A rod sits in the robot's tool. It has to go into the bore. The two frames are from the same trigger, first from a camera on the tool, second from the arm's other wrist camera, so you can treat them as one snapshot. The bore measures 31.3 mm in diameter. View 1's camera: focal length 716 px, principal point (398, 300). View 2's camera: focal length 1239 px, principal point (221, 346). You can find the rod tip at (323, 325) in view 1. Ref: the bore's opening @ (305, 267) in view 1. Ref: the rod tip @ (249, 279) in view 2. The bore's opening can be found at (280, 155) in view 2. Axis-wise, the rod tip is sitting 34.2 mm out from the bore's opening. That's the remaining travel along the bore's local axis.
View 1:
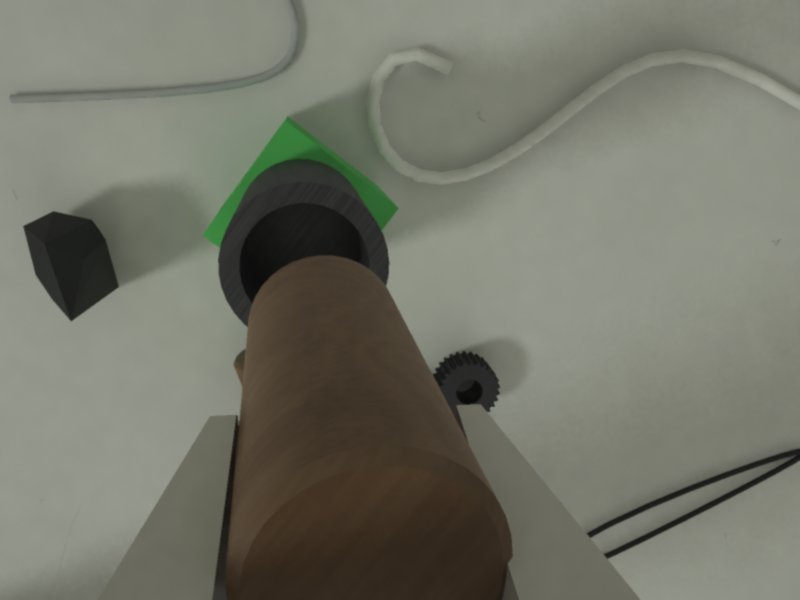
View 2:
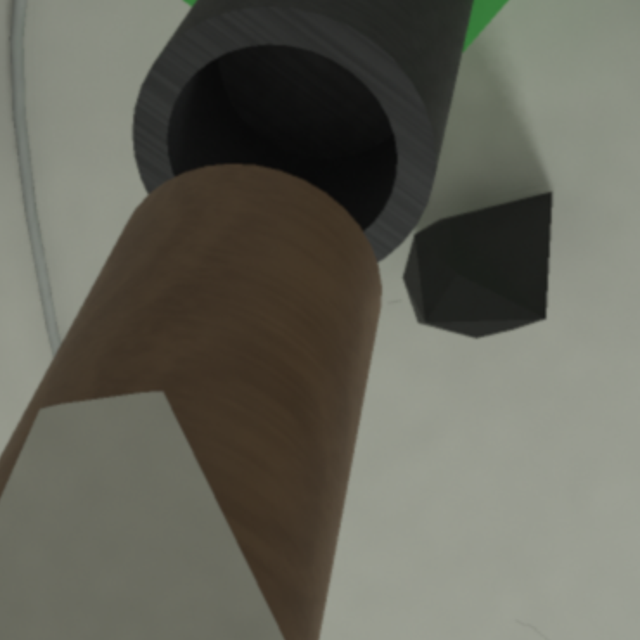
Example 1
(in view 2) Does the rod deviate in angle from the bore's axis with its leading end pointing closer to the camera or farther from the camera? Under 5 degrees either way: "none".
none
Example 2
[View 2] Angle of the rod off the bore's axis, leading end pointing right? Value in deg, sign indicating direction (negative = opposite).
-1
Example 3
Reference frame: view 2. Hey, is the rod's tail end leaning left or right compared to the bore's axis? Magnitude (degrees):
1 degree right
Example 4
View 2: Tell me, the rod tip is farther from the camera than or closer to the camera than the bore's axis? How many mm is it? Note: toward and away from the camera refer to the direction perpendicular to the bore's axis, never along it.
4.3 mm closer
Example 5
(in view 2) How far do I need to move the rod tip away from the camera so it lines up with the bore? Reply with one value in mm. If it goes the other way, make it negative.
4.3
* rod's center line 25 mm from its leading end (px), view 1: (334, 376)
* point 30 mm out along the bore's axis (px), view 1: (307, 301)
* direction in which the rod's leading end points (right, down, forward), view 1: [-0.17, -0.31, 0.94]
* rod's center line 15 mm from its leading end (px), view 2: (221, 358)
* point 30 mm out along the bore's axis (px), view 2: (226, 279)
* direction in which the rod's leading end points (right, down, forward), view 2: [0.20, -0.57, 0.80]
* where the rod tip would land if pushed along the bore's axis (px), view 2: (307, 136)
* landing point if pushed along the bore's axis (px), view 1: (318, 282)
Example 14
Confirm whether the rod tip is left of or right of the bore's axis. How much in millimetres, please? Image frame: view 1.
3.0 mm right
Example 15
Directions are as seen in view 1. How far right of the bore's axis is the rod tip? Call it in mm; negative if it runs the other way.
3.0
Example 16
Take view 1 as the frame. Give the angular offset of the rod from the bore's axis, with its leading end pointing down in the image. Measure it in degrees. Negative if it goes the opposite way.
-2
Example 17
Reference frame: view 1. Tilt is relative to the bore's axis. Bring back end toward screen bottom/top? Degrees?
Toward screen top, 2°
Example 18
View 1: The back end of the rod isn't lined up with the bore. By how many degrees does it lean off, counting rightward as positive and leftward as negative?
+2°
